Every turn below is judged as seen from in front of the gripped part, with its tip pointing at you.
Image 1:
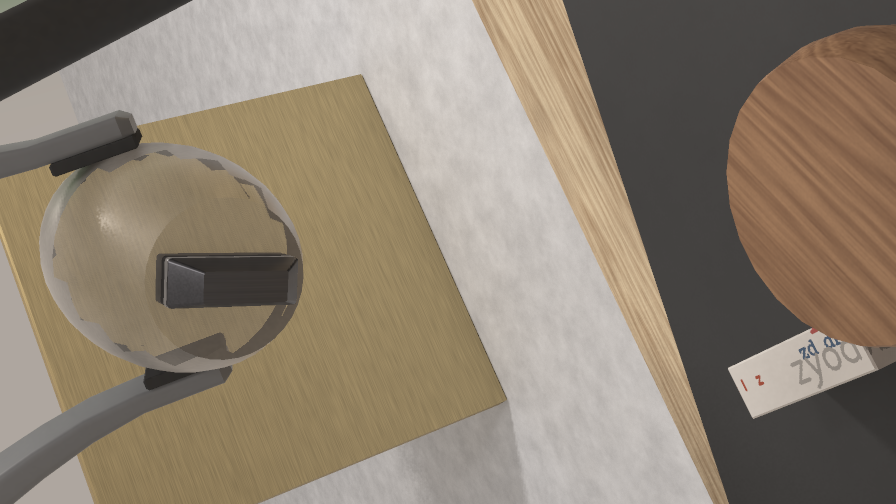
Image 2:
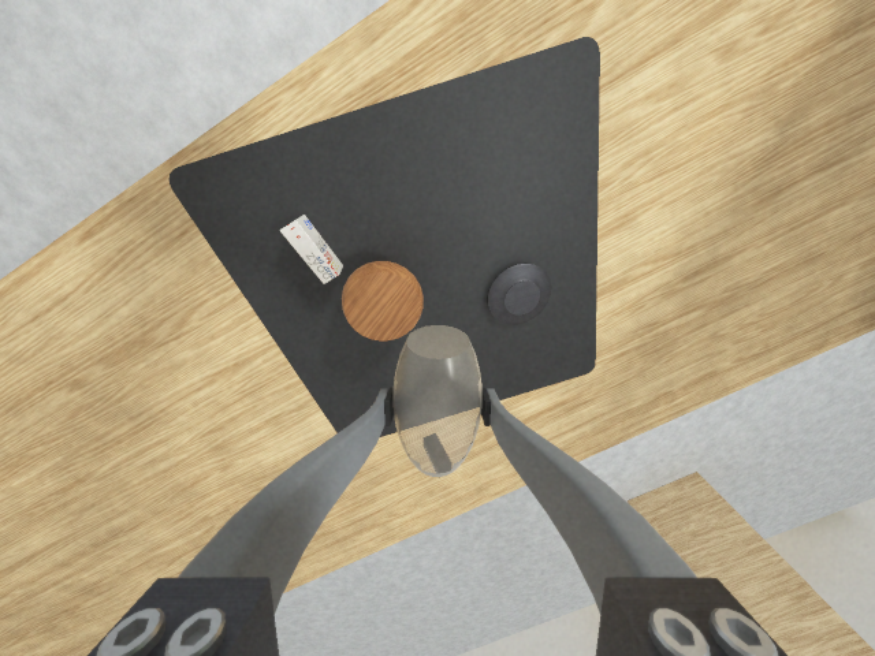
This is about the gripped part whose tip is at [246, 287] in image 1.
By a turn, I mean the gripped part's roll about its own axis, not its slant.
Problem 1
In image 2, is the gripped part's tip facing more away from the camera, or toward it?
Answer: Away
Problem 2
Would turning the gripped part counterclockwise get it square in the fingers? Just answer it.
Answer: Yes
